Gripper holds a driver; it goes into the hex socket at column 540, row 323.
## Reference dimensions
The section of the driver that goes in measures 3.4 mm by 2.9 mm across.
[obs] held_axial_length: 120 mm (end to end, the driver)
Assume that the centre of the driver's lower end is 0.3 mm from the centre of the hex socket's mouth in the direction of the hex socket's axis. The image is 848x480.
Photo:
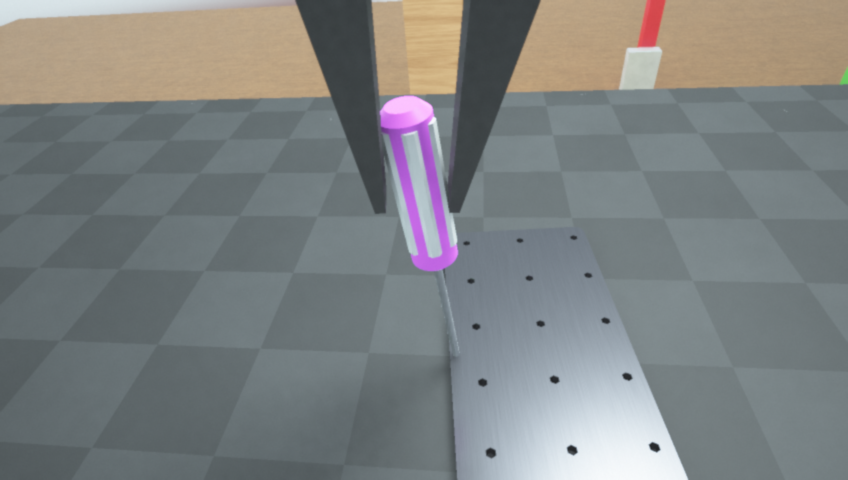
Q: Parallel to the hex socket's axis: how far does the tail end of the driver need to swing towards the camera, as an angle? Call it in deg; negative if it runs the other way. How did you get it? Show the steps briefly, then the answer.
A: If it were straight, the driver would be seen about 38° from end-on
It's seen about 37° from end-on
Its tail end leans 38 - 37 = 1° towards the camera, so its bottom points away from the camera
So: -1
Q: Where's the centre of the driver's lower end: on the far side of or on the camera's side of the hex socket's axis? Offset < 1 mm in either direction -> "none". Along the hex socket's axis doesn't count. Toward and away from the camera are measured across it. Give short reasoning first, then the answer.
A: Bottom at (456, 354), hex socket at (540, 323)
Gap along the axis ≈ 0.3 mm
Pushed straight in, it lands at (456, 354)
Its miss has a component of 37.9 px towards the camera
Scale that way ≈ 1.73 px/mm
Offset = 37.9 / 1.73 = 21.9 mm
So: Camera's side
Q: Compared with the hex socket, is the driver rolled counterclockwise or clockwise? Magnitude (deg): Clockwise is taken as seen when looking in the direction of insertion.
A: Hard to tell from this view: somewhere between 18° clockwise and 25° counterclockwise. A closer look or another angle would help.
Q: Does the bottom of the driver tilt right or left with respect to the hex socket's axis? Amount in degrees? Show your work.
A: Bottom at (456, 354)
50 mm back along its center line: (438, 274)
If it were straight, that would be at (453, 271)
The difference has a component of 14.0 px left
At about 2.62 px/mm, that's 14.0 / 2.62 = 5.3 mm
Its tail end leans asin(5.3 / 50) = 6° that way, so its bottom points right
So: 6° right
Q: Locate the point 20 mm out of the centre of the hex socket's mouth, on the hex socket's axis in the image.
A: (544, 293)
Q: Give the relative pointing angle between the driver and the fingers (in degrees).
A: 20
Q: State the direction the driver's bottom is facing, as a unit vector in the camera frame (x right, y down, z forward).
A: [0.18, 0.75, 0.63]
